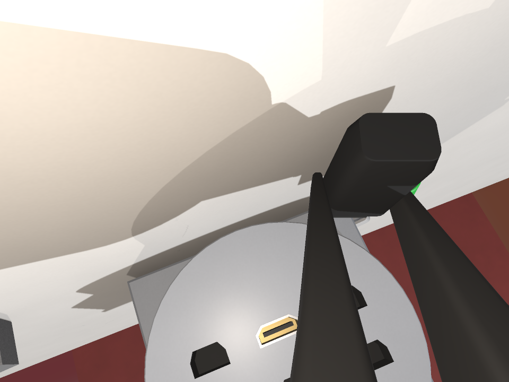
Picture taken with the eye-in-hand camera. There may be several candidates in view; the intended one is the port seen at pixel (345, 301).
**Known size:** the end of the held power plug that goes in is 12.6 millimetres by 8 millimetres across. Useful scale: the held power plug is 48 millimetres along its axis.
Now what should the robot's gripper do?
Turn the held power plug 21° counterclockwise, as seen from its back end. Shift the held power plug 2.1 mm right and 29.4 mm toward the bottom of the picture. Then guide it straight in.
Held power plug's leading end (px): (345,206)
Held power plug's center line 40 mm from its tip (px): (386,152)
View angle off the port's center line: 13°
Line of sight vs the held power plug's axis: 23°
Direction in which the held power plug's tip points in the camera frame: [0.00, 0.35, 0.94]

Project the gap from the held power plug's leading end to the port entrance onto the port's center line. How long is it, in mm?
Can't tell exactly from nearly end-on: roughly 6 to 21 mm. A side view would help.
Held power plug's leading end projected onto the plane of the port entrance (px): (334,220)
